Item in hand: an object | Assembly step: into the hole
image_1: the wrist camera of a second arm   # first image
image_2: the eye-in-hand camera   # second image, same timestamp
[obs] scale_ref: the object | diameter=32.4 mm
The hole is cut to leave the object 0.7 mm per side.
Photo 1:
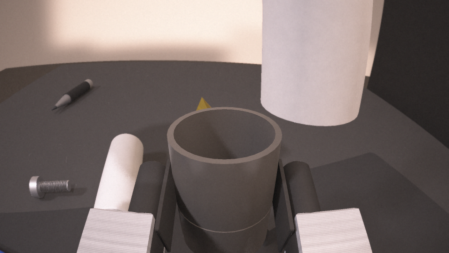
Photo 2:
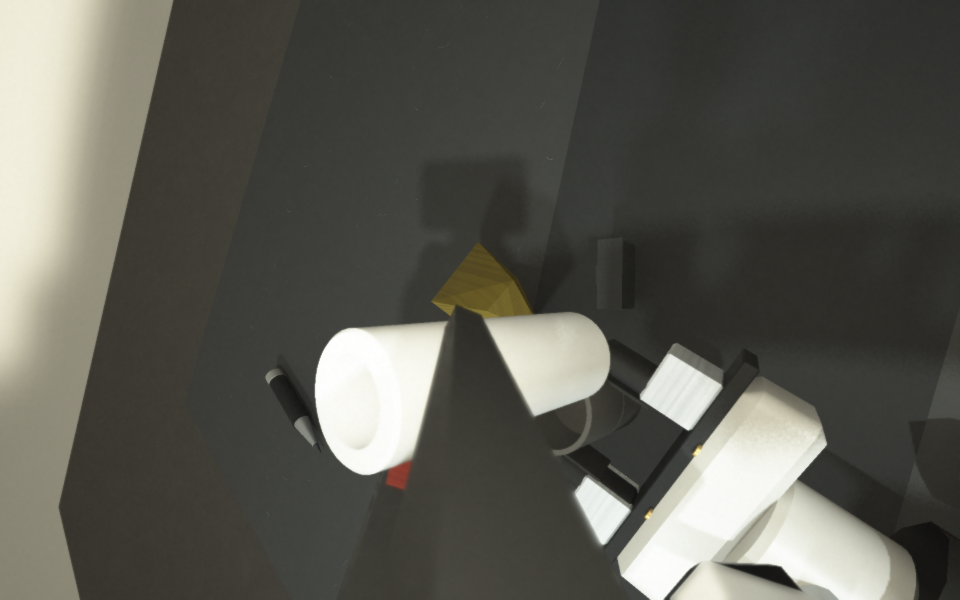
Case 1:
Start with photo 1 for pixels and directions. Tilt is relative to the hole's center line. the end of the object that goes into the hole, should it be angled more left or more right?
left
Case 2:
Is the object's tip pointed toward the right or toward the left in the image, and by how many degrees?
Toward the right, 2°
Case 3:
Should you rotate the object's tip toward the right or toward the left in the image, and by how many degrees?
Toward the left, 2°
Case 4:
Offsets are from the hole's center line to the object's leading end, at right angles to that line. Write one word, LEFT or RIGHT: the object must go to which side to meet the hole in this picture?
LEFT
